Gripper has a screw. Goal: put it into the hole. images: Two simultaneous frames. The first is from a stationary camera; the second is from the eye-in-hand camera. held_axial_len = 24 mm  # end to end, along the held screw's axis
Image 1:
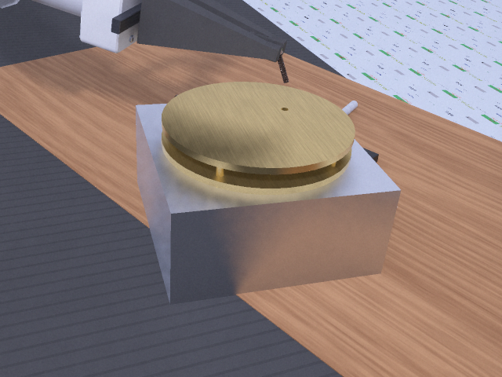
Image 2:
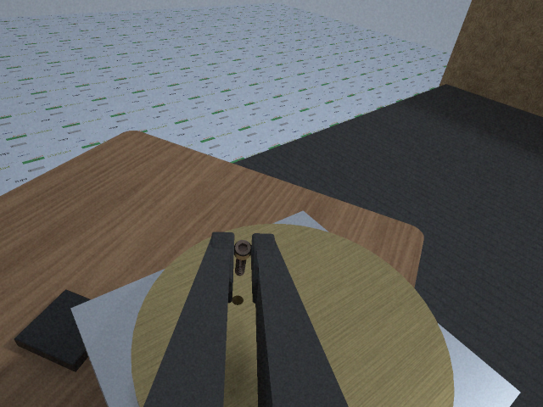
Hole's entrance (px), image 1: (284, 109)
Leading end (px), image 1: (286, 82)
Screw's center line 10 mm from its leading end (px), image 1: (282, 68)
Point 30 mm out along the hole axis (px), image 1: (289, 68)
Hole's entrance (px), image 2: (237, 300)
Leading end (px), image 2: (239, 271)
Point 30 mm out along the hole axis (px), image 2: (241, 251)
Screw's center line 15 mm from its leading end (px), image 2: (241, 257)
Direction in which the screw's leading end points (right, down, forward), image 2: [-0.11, 0.51, 0.85]
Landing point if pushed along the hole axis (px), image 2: (237, 302)
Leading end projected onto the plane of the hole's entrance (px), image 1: (283, 108)

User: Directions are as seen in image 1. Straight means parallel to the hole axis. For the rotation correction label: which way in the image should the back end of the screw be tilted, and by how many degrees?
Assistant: Right, 21°

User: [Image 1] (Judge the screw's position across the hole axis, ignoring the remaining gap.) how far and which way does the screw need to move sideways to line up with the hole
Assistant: 1 mm right

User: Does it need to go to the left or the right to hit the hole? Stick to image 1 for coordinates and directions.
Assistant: right

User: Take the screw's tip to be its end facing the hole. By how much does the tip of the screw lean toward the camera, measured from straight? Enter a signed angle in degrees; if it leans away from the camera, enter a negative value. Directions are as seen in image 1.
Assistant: 4°

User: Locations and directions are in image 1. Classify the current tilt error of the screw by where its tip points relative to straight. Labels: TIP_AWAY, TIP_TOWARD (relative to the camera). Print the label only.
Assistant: TIP_TOWARD

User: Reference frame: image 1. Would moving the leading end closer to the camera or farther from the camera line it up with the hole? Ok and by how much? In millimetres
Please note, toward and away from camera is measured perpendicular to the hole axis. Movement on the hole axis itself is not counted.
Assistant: 0 mm

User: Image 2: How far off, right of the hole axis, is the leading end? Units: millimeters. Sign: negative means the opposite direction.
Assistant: 0

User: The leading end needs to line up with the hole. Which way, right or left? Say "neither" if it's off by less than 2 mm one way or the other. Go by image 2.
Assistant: neither
